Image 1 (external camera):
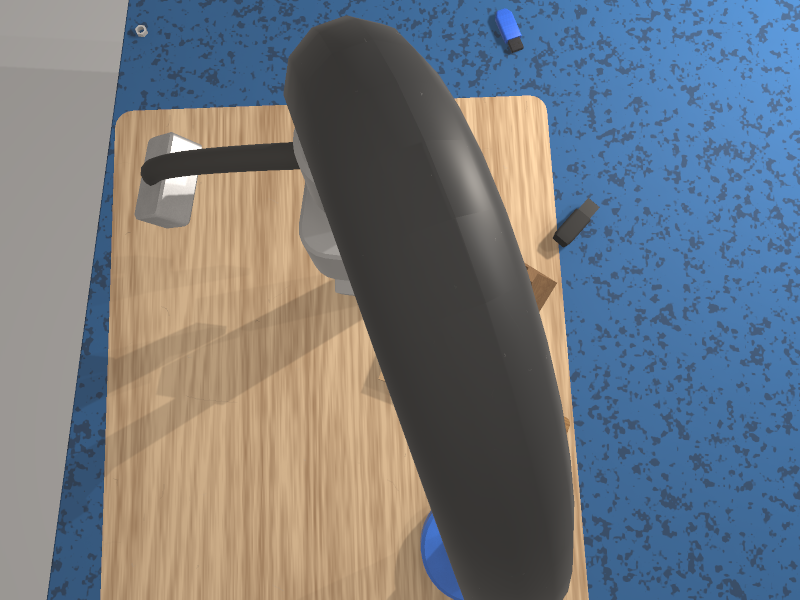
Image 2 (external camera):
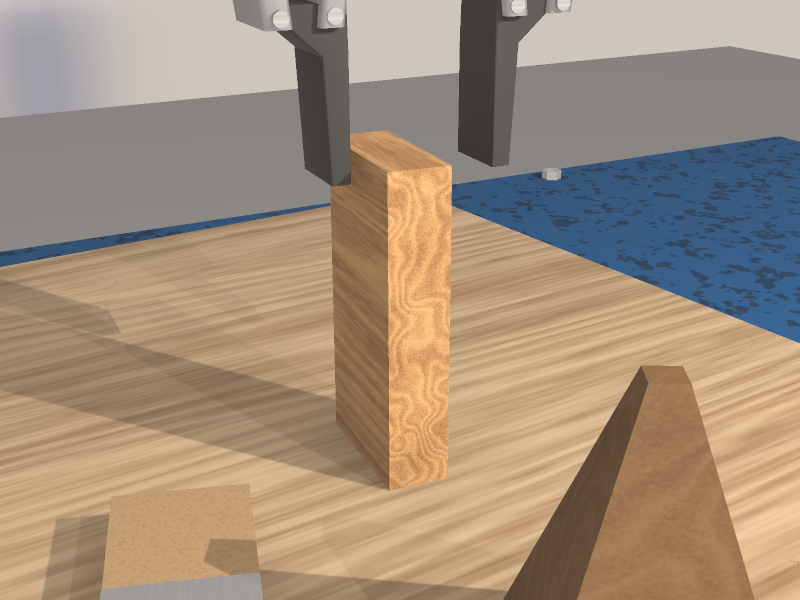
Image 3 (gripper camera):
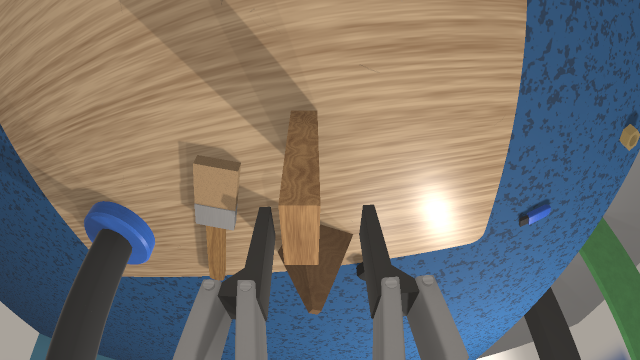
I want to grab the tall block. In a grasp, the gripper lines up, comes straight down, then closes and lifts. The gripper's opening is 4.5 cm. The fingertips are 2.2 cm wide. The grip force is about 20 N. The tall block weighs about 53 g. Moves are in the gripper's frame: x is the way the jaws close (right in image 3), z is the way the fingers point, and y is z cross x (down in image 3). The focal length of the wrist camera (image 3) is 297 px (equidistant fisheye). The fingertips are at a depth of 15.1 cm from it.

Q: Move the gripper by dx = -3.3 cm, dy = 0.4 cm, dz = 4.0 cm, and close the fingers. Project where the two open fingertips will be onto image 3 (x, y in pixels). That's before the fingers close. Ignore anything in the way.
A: (229, 180) and (299, 178)

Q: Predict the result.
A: A finger hits the tall block on the way in.

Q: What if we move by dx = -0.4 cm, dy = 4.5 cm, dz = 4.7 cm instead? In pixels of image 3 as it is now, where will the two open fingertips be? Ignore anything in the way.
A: (280, 217) and (341, 216)

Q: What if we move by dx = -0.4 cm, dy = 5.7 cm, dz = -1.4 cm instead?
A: (277, 298) and (348, 297)
